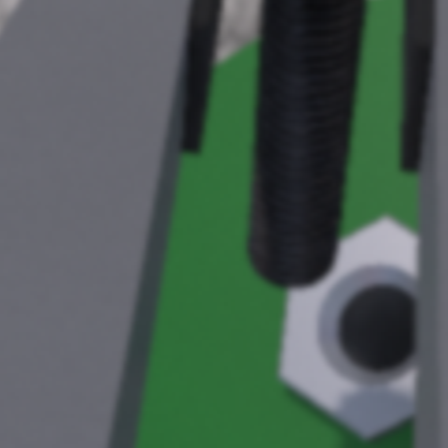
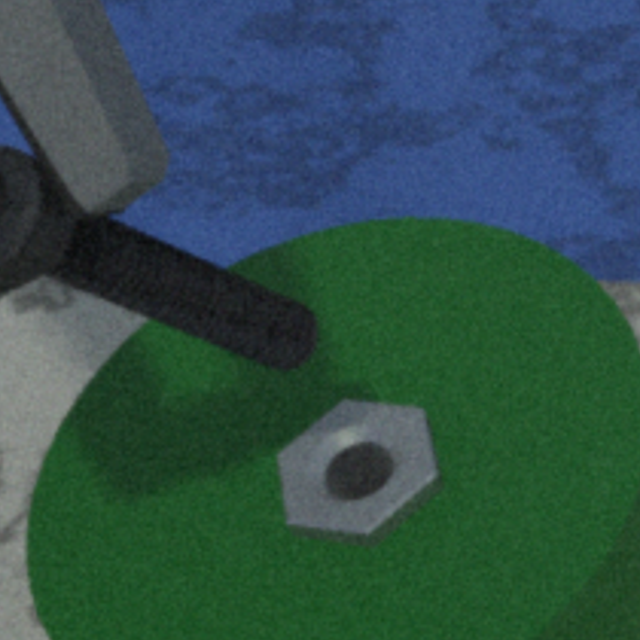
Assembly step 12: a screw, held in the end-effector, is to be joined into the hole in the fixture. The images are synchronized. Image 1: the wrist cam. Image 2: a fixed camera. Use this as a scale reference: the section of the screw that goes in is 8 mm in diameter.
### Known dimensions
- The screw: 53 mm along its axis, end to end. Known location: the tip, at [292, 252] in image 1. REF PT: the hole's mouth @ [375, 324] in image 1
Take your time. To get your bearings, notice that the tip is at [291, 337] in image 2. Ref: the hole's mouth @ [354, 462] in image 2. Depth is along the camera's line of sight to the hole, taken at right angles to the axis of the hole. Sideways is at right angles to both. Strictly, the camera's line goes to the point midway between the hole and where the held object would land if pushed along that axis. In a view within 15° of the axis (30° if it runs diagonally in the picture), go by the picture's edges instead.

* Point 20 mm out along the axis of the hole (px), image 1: [305, 274]
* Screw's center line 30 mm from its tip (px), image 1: [310, 37]
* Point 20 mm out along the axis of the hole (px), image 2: [299, 351]
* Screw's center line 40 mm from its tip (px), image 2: [66, 241]
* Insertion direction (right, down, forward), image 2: [0.30, 0.71, 0.63]
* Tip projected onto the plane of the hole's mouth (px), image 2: [356, 469]
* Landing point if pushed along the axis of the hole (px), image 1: [375, 313]
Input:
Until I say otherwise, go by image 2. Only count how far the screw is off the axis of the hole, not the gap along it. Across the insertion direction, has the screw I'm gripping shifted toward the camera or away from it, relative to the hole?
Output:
It has shifted toward the camera.
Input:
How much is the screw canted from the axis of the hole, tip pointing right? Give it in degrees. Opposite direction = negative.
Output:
23
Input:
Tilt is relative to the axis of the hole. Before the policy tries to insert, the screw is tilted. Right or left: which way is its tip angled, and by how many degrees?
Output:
Right, 23 degrees
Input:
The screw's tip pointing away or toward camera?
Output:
away
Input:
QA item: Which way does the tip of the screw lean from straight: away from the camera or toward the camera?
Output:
The tip leans 17° away from the camera.
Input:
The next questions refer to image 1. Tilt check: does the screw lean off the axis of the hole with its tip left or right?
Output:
Left
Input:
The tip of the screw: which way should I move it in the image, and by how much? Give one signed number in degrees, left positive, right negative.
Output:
-21°
